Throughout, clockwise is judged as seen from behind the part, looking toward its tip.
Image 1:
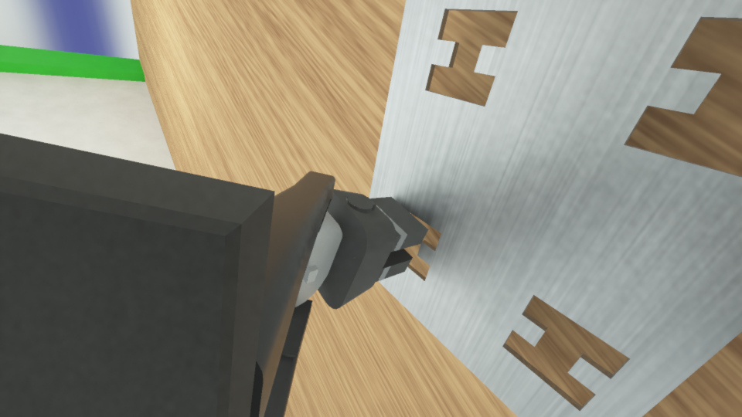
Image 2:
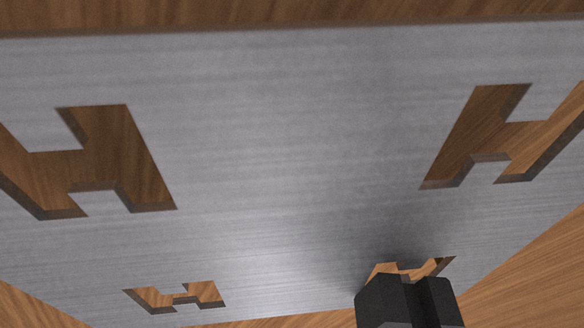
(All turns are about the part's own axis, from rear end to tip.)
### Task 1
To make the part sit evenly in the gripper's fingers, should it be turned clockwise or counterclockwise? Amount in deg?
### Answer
Counterclockwise, 11.4 degrees
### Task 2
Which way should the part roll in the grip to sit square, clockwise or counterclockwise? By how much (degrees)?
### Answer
Counterclockwise, 11.4 degrees
